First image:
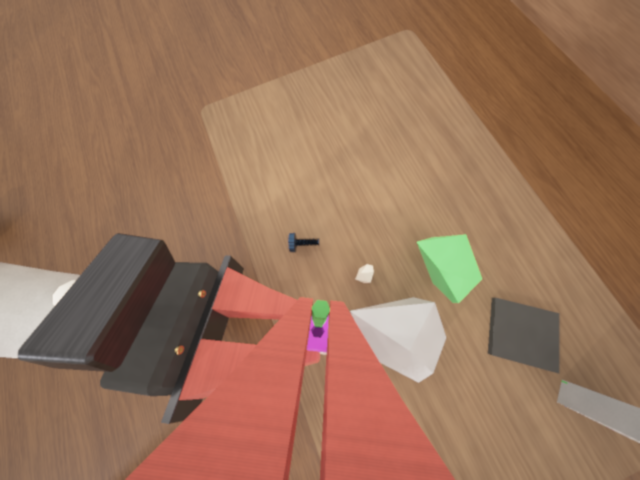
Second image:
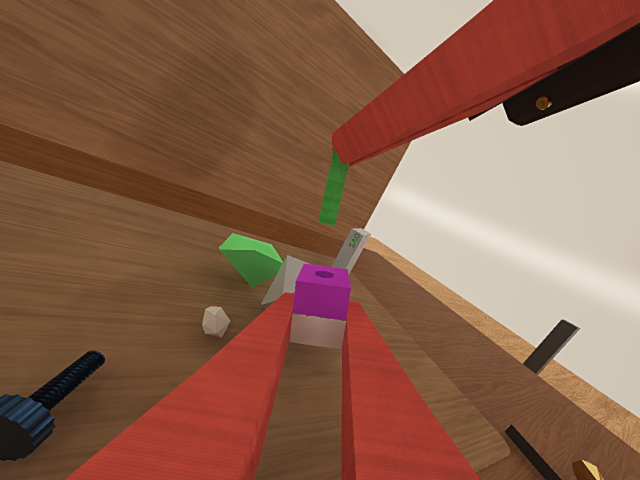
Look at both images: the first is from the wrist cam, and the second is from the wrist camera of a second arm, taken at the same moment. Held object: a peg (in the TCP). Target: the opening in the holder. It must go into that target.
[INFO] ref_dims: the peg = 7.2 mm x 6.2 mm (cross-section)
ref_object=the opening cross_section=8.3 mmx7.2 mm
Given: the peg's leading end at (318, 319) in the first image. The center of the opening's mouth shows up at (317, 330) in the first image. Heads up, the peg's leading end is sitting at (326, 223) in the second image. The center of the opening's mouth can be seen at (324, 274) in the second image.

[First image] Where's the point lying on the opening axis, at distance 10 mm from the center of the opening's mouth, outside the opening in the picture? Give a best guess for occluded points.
(318, 327)
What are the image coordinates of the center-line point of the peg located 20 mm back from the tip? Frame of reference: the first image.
(320, 313)
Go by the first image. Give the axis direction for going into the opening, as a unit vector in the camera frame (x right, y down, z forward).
[-0.02, 0.54, 0.84]
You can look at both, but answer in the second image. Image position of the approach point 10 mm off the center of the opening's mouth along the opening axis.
(327, 249)
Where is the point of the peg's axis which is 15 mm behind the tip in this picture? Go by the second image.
(335, 182)
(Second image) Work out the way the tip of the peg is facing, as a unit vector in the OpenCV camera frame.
[-0.21, 0.96, 0.18]
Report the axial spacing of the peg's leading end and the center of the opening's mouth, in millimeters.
20
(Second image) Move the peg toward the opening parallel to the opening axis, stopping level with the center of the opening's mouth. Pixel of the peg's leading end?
(320, 273)
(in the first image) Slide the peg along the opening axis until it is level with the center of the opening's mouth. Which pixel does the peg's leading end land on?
(318, 327)
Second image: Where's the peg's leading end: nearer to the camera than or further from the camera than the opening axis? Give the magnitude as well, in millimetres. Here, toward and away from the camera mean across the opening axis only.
0 mm
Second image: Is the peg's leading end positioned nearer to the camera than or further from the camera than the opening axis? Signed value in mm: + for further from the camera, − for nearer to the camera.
0
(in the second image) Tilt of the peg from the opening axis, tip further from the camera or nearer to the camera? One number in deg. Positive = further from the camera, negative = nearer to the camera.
-1
